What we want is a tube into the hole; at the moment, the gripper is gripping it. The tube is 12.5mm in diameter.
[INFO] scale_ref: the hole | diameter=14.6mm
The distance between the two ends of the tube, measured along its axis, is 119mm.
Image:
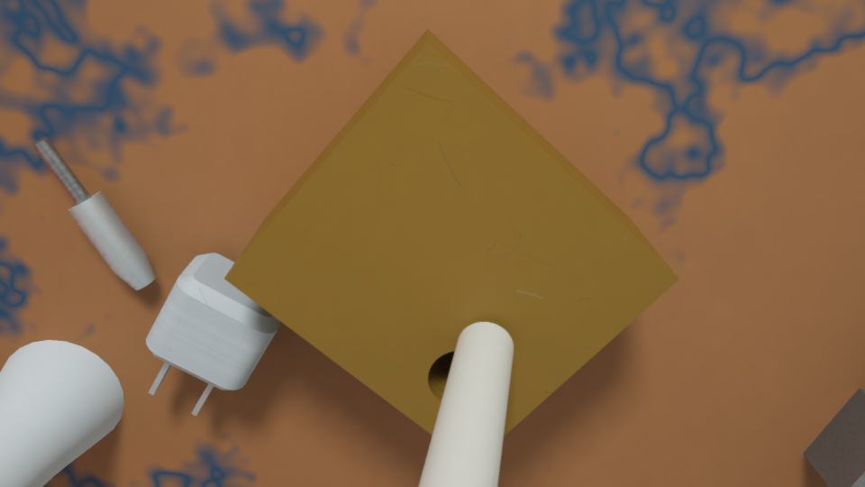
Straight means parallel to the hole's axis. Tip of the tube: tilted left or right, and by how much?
Right by 9.6°

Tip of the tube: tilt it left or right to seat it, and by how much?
Left by 9.6°

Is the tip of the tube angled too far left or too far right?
Too far right

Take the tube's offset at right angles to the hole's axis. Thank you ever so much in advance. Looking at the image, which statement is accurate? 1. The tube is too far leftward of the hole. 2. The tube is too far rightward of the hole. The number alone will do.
2

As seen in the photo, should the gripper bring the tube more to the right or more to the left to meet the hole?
It should bring it more to the left.

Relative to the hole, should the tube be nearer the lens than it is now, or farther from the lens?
Farther

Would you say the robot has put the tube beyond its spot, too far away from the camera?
No

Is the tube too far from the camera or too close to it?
Too close to the camera, by 8.2 mm.
